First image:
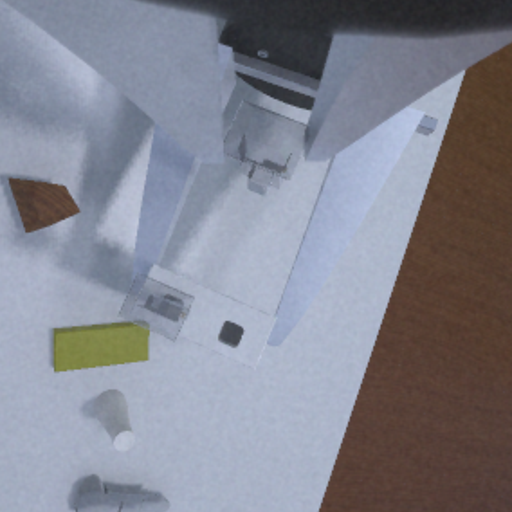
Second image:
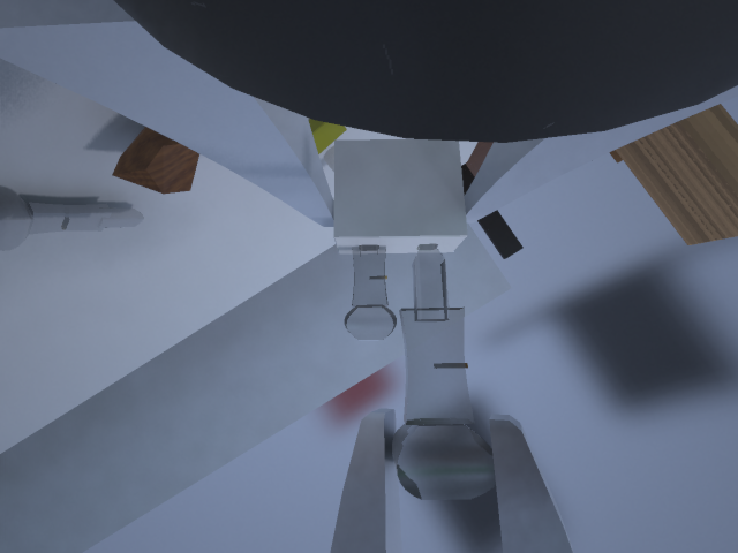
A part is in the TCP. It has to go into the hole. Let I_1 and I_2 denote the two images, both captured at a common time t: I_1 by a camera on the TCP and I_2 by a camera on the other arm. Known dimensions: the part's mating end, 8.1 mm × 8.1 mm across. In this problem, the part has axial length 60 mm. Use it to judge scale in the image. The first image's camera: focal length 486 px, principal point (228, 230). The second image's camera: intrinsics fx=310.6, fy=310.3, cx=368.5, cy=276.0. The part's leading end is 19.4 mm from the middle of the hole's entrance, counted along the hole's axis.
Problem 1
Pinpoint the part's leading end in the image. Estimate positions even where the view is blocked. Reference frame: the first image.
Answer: (259, 186)
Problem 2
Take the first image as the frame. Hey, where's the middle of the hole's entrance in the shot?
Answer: (230, 334)
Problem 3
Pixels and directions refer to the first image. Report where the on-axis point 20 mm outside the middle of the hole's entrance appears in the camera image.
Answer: (229, 336)
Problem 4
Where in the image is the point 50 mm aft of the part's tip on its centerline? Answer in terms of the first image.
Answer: (265, 142)
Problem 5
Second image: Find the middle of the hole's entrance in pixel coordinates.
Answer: (427, 247)
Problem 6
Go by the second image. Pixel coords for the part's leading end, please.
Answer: (427, 247)
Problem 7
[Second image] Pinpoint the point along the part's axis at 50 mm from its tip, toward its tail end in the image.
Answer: (439, 445)
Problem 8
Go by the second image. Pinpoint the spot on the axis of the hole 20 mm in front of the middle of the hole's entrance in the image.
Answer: (429, 288)
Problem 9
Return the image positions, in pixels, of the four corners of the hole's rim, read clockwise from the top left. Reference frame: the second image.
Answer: (418, 244), (439, 243), (434, 250), (415, 250)
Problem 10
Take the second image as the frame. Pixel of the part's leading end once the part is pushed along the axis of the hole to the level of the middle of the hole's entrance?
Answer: (423, 183)
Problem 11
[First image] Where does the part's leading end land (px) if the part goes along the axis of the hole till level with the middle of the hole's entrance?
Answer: (258, 197)
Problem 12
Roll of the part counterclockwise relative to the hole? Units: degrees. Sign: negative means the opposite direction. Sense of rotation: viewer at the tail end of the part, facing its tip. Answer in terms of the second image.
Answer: 0
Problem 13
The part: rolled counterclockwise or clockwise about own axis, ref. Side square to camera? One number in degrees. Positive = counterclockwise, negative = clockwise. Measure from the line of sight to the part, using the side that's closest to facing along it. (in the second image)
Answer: -12
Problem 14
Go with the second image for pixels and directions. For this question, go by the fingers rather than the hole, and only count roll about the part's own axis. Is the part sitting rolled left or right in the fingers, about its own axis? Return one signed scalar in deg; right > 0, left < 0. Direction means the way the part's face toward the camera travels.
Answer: +24
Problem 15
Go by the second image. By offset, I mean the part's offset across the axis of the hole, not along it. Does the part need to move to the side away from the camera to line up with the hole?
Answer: Yes
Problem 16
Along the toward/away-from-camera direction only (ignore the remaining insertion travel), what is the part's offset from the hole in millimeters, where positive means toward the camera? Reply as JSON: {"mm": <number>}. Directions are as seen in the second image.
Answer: {"mm": 59.6}
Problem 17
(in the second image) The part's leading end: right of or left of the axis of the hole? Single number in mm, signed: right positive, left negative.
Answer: 0.0
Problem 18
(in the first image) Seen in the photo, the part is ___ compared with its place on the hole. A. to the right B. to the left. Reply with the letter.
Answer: A
